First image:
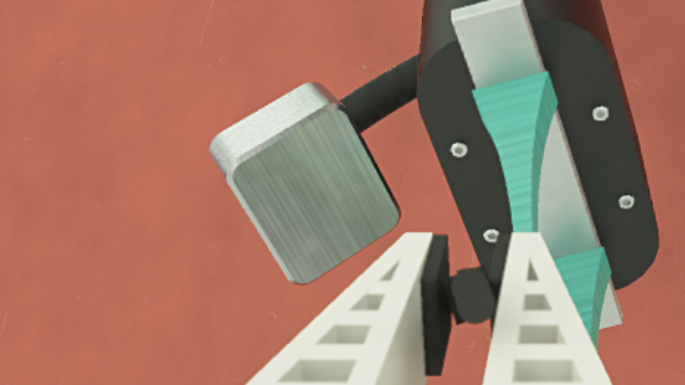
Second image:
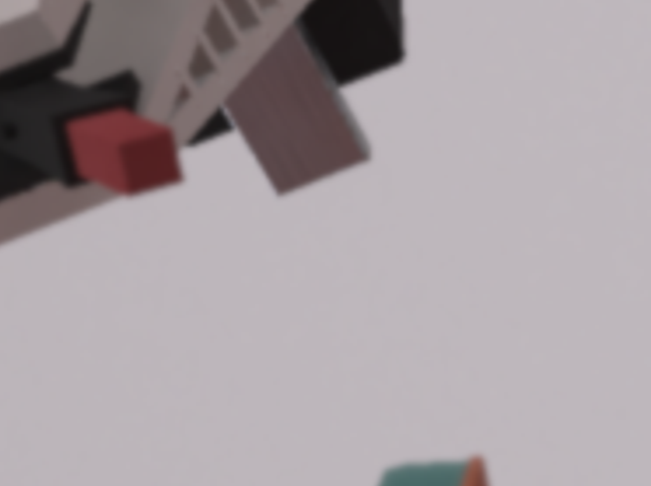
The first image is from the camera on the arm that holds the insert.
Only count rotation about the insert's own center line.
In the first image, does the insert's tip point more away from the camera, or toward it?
away
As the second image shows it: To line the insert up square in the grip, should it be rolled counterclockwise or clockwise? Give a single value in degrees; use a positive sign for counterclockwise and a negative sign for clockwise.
19
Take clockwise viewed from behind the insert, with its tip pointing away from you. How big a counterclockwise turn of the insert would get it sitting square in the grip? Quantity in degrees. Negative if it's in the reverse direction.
-19
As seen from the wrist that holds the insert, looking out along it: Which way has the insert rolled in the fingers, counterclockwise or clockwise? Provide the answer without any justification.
counterclockwise
